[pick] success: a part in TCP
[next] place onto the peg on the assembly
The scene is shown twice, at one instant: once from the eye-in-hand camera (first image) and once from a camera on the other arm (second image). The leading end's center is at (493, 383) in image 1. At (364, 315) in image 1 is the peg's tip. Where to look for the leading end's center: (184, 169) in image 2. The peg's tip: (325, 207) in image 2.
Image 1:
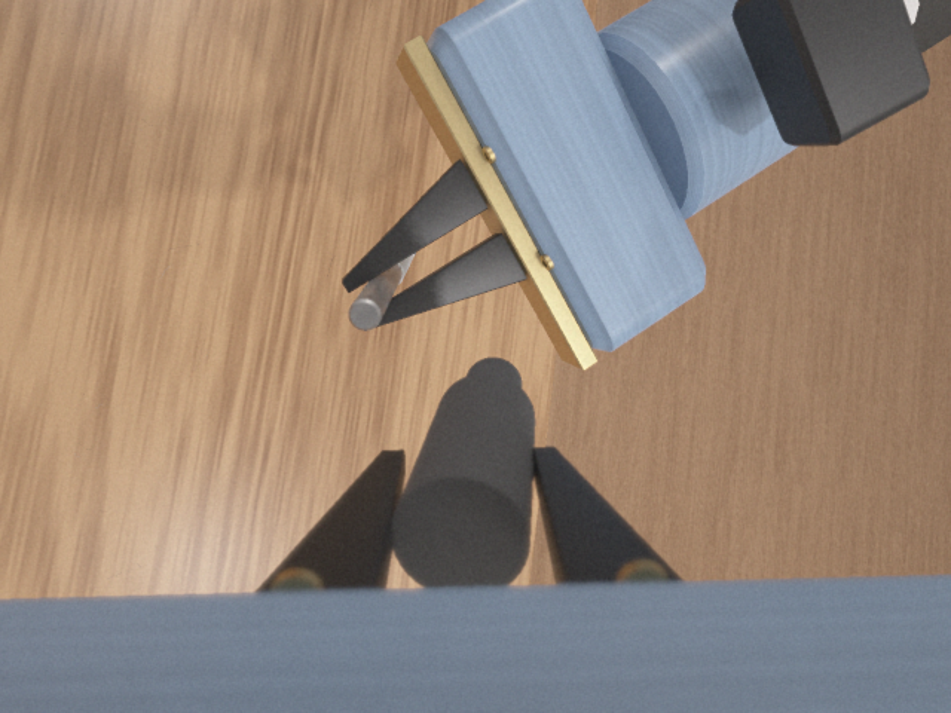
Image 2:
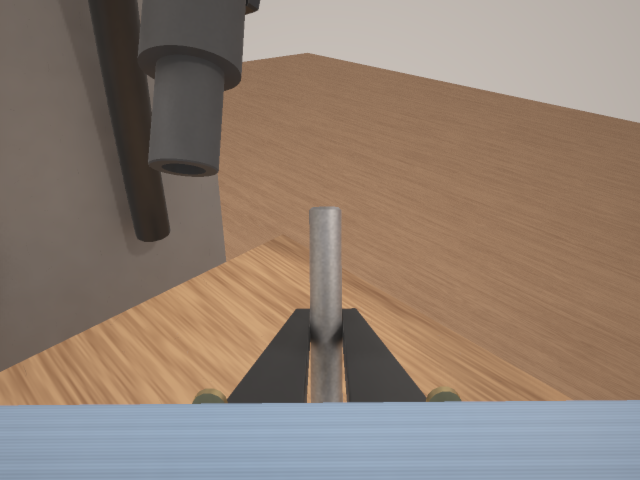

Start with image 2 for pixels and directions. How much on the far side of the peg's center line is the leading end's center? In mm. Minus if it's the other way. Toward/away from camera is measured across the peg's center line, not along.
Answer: -15.3
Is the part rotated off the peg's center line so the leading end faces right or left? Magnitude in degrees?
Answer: Left, 3°
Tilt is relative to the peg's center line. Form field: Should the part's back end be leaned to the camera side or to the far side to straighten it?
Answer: The back end should be leaned 6° to the camera side.
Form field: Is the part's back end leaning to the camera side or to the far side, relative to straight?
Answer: The back end leans 6° to the far side.
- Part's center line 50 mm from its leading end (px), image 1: (470, 490)
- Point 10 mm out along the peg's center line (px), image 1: (357, 326)
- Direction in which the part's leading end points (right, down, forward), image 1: [0.09, -0.30, 0.95]
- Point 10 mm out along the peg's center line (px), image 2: (324, 167)
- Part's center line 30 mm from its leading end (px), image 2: (194, 30)
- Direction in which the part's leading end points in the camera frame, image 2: [-0.04, 0.99, -0.10]
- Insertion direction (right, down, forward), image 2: [0.01, 1.00, 0.01]
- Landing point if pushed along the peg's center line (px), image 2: (184, 203)
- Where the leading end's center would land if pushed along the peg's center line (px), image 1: (492, 374)
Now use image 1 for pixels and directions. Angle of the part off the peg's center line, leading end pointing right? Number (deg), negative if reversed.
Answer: 7
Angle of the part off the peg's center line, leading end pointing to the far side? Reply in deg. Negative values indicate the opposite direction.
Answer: -2
